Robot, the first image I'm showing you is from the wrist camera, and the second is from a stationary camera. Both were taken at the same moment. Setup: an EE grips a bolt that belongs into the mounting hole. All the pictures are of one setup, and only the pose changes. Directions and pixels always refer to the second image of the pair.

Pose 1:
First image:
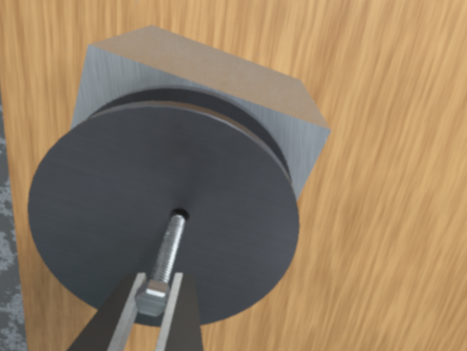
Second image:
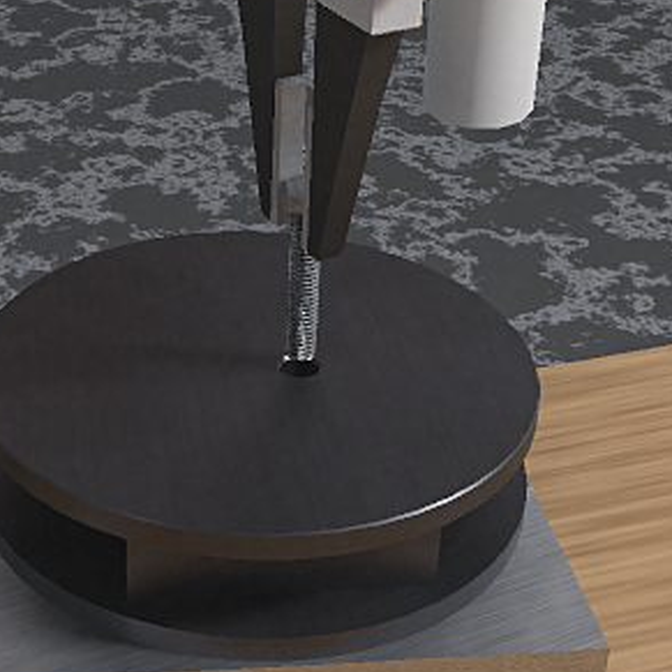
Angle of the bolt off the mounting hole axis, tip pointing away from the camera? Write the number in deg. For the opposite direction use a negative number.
0.0
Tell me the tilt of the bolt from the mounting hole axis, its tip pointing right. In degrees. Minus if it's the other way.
0.0
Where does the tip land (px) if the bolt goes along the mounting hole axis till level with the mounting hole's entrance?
(299, 365)

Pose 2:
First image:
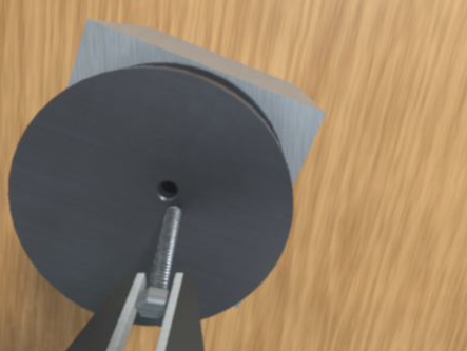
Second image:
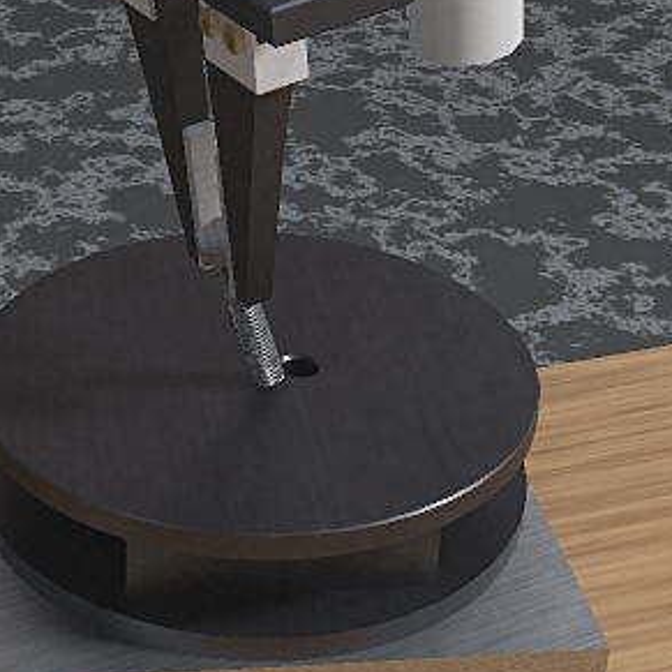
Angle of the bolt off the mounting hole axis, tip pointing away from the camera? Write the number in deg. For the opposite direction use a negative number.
11.6
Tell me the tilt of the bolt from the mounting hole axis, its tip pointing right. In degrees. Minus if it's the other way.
15.4
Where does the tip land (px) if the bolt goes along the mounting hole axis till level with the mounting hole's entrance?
(269, 381)
